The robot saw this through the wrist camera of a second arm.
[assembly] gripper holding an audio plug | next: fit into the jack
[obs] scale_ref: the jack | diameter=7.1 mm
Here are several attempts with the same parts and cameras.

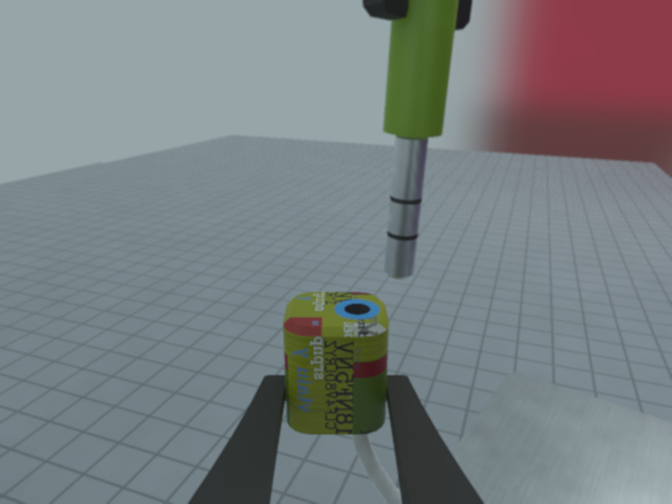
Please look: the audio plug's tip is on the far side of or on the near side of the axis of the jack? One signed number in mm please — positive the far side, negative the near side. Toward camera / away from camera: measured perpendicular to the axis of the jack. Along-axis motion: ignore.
-23
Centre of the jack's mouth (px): (357, 309)
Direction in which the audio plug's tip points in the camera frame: [-0.04, 0.92, 0.38]

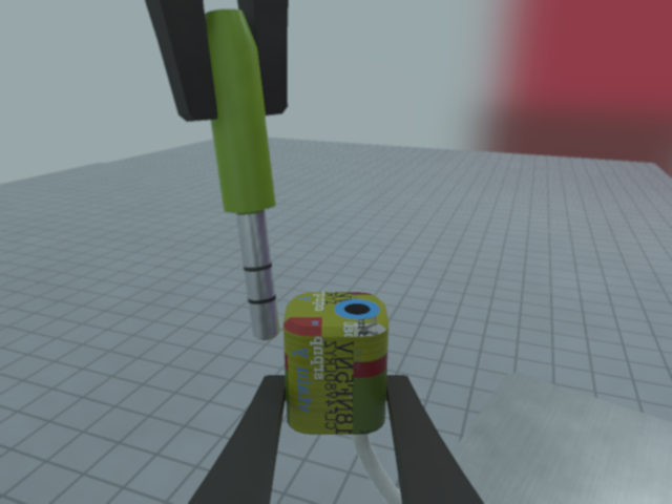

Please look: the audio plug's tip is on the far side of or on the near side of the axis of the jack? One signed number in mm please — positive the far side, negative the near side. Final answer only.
-19
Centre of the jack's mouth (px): (357, 309)
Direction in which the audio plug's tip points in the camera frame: [0.09, 0.97, 0.24]

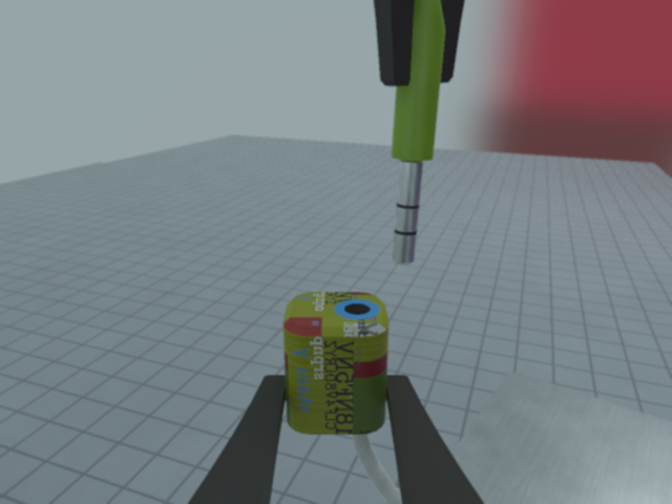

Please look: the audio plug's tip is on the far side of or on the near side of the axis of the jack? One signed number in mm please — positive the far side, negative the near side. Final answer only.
16
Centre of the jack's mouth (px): (357, 309)
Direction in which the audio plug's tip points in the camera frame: [-0.04, 0.95, 0.30]

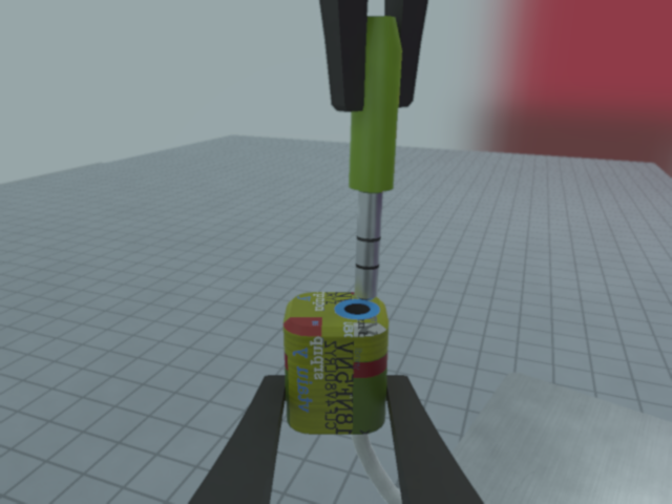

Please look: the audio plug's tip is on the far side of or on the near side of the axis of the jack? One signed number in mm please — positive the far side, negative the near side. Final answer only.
3
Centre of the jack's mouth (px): (357, 309)
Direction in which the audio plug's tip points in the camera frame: [-0.03, 0.95, 0.32]

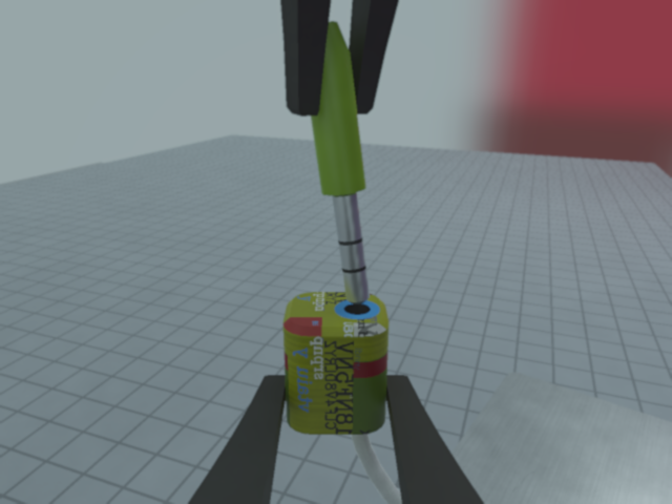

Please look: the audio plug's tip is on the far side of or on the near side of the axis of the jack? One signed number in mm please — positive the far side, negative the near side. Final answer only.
1
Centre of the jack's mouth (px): (357, 309)
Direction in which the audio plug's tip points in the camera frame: [0.13, 0.95, 0.27]

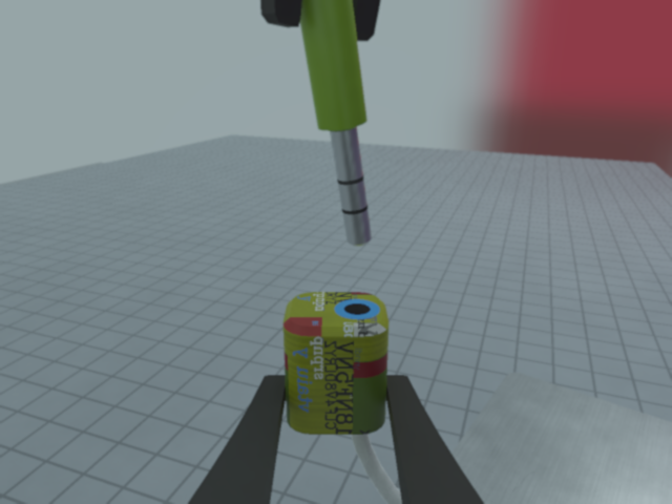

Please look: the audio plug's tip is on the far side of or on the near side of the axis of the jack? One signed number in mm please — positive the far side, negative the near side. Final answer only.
-2
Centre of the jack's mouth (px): (357, 309)
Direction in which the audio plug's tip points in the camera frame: [0.15, 0.89, 0.44]

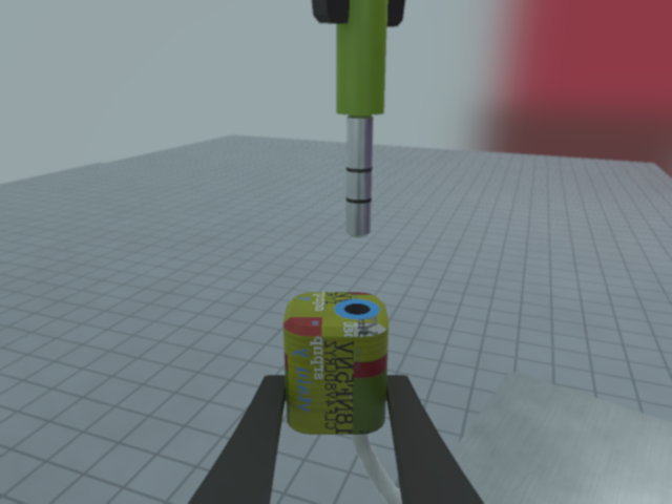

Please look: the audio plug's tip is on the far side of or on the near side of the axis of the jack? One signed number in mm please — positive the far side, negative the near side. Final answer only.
0
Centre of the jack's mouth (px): (357, 309)
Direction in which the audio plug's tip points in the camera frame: [0.00, 0.94, 0.34]
